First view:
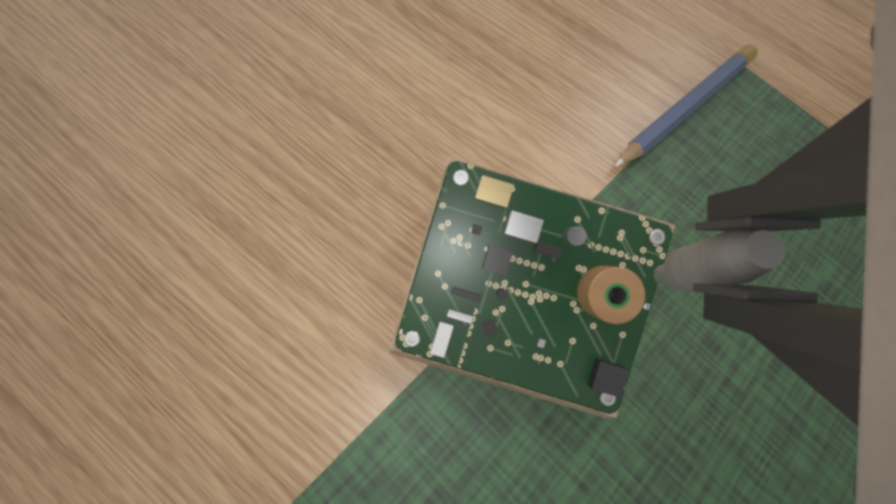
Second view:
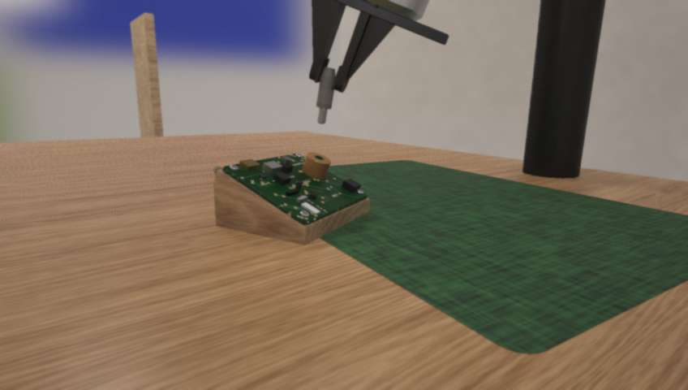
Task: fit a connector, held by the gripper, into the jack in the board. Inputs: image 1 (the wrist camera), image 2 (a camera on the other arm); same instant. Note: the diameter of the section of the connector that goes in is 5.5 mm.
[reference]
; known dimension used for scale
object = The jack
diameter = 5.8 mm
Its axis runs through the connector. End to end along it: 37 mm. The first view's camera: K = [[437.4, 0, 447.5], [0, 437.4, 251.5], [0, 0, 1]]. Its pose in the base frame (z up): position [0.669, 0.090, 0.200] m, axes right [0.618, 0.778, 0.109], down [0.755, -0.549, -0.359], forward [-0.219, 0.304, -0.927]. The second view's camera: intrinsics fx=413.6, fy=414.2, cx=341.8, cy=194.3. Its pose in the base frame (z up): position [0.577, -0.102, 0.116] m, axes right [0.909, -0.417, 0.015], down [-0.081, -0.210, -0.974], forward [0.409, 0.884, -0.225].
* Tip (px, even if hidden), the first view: [663, 275]
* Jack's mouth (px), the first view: [617, 295]
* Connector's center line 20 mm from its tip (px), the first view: [709, 263]
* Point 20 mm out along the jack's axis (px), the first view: [646, 303]
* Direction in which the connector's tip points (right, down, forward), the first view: [0.00, 0.18, 0.98]
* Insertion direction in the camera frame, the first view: [0.00, -0.01, 1.00]
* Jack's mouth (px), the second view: [319, 157]
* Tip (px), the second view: [321, 123]
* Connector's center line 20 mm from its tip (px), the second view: [325, 93]
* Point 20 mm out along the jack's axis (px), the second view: [328, 131]
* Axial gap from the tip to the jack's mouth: 22.2 mm
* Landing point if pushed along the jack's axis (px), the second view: [310, 152]
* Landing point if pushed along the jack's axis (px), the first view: [627, 271]

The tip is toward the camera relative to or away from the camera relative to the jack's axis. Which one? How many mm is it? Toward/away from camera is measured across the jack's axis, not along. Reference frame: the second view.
4.6 mm away

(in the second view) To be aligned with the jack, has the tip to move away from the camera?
No

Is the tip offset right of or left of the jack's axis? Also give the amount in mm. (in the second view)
6.7 mm left

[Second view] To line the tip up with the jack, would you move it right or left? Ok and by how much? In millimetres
6.7 mm right

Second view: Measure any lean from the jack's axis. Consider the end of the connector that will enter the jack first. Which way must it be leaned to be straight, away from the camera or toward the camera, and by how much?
Away from the camera, 2°

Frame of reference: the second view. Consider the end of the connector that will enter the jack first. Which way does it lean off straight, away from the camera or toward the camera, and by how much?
Toward the camera, 2°

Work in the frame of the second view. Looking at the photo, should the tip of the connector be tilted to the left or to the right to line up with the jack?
To the left.

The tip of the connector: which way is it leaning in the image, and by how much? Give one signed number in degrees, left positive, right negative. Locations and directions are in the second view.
-10°
